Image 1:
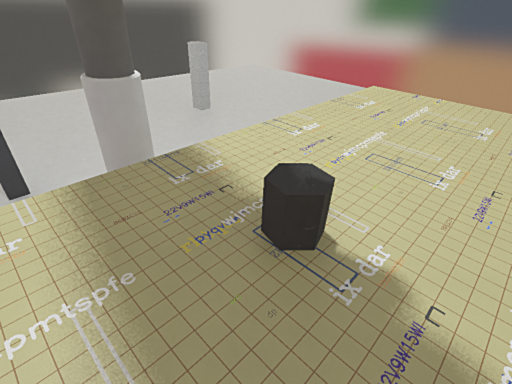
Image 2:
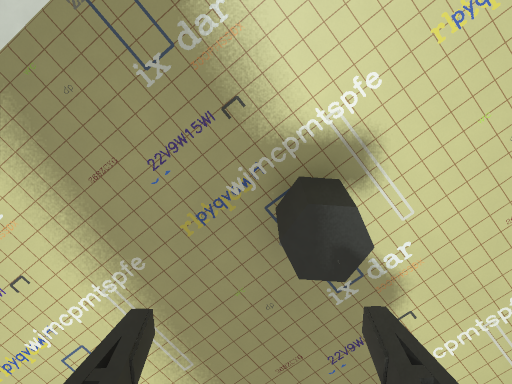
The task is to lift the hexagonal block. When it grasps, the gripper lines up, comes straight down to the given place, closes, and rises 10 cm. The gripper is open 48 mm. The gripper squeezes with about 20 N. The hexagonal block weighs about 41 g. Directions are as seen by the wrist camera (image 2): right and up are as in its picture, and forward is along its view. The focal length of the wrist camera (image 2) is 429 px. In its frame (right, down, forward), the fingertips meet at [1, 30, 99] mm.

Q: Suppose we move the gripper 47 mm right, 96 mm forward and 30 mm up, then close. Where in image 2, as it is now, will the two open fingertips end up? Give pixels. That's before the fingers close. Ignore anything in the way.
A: [308, 191] and [414, 189]

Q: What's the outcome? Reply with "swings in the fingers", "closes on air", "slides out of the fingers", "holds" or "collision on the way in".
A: collision on the way in
